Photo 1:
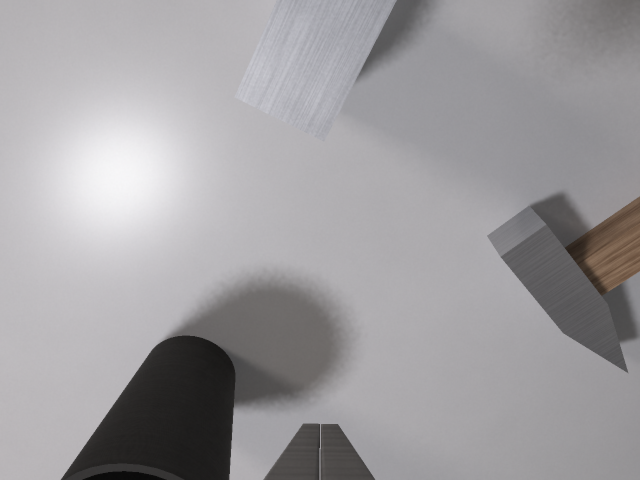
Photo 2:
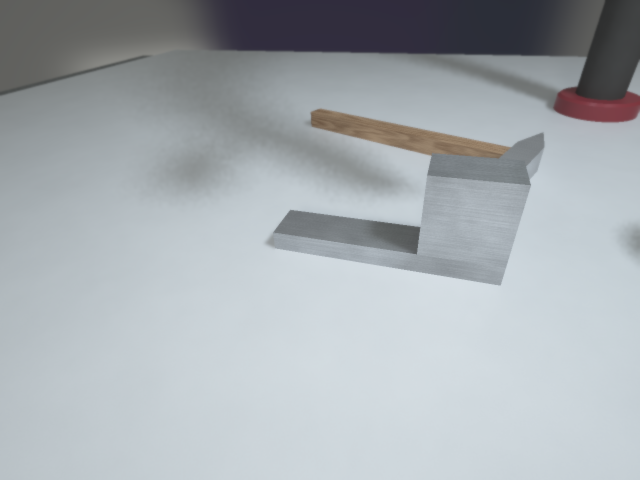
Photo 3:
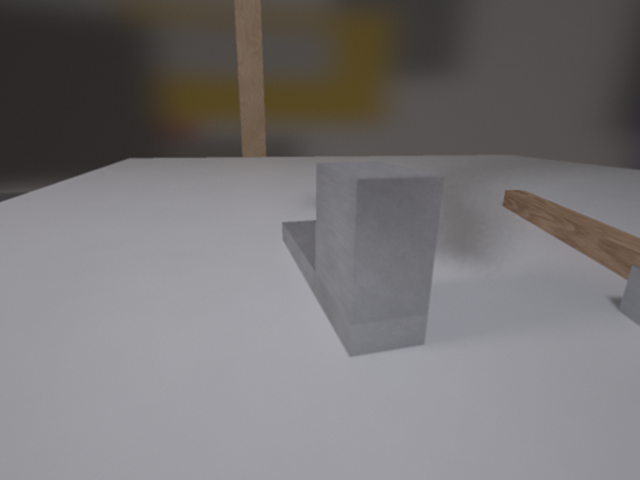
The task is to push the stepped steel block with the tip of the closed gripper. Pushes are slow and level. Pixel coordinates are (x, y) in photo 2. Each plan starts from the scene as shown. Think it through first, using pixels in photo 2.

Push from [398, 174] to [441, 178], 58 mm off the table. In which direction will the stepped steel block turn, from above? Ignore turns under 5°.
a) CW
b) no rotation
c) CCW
Center of mass: [429, 225]
The line of the push goes through the center of mass.
That leaves almost no lever to turn it.
Answer: b

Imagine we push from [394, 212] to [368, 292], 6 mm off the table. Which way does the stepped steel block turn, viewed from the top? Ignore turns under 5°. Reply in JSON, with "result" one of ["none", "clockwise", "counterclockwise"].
Center of mass: [429, 225]
Looking along the push, its line passes 27 mm right of the center of mass.
Pushing on the right turns it counterclockwise.
Answer: {"result": "counterclockwise"}

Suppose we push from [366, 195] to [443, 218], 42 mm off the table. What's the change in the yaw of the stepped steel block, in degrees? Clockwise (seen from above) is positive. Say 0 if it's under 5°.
Center of mass: [429, 225]
Looking along the push, its line passes 14 mm right of the center of mass.
Pushing on the right turns it counterclockwise.
Answer: -15
